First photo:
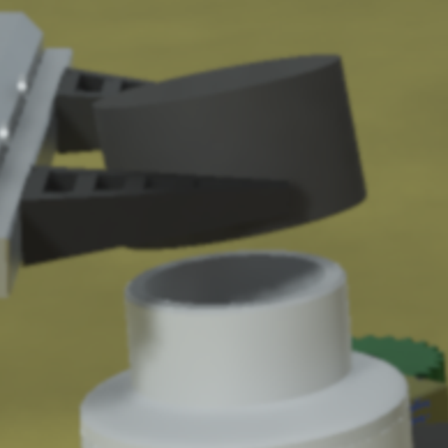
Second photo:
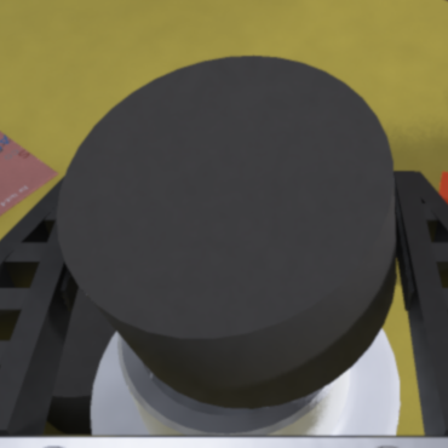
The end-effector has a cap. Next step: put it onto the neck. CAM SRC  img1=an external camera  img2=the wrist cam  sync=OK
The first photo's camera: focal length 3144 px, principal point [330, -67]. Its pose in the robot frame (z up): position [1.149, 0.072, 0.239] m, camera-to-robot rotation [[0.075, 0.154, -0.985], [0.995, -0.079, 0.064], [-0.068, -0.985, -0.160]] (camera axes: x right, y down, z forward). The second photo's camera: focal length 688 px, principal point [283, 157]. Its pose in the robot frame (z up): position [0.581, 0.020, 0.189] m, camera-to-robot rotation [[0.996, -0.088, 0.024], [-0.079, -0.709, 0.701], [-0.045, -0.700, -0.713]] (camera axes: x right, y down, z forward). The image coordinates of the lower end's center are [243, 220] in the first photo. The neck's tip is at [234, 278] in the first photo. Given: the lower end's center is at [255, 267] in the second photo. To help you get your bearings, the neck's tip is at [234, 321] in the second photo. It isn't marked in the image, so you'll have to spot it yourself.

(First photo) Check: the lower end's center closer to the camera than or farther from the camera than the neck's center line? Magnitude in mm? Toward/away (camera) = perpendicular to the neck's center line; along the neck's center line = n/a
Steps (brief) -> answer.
The first photo: lower end at [243, 220], neck at [234, 278]
The second photo: lower end at [255, 267], neck at [234, 321]
Let g be the gap along the axis, d the offset away from the first photo's camera, and s the offset to the right in the first photo
s ≈ 2.5 mm
In the first photo it looks 10.7 mm out along the axis: 0.96 g + 0.26 d = 10.7
In the second photo it looks 5.2 mm across the axis (right is positive): -0.99 d + 0.15 s = 5.2
Solving: g = 12.5 mm, d = -4.9 mm
Answer: Closer, 4.9 mm
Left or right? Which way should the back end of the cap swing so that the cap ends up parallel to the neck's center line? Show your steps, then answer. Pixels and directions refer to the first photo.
Lower end at [243, 220]
20 mm back along its center line: [223, 115]
If it were straight, that would be at [236, 115]
The difference has a component of 12.4 px left
At about 5.37 px/mm, that's 12.4 / 5.37 = 2.3 mm
Its back end leans asin(2.3 / 20) = 7° that way, so its lower end points right
Answer: Right
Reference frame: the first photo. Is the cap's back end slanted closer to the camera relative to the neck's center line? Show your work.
Lower end at [243, 220]
20 mm back along its center line: [223, 115]
If it were straight, that would be at [236, 115]
The difference has a component of 2.5 px farther from the camera
At about 1.15 px/mm, that's 2.5 / 1.15 = 2.2 mm
Its back end leans asin(2.2 / 20) = 6° that way, so its lower end points closer to the camera
Answer: No
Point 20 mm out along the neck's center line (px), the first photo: [227, 176]
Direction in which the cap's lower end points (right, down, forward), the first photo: [0.19, 0.98, 0.06]
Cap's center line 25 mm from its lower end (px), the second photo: [224, 183]
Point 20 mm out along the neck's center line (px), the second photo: [222, 255]
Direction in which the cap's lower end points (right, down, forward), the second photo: [0.15, 0.60, 0.79]
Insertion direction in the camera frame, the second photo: [0.04, 0.70, 0.71]
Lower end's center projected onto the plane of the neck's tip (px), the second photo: [260, 307]
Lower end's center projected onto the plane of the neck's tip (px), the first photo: [248, 284]
